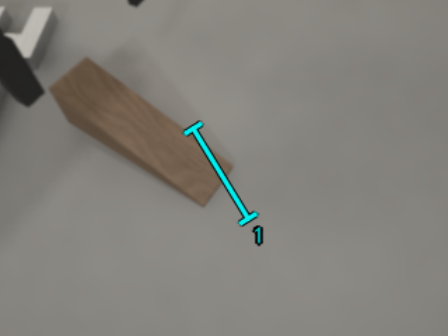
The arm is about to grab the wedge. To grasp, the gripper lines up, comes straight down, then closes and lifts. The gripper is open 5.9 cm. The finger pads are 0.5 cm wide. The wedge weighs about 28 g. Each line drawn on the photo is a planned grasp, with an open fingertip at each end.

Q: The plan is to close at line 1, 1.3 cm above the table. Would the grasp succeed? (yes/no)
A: no
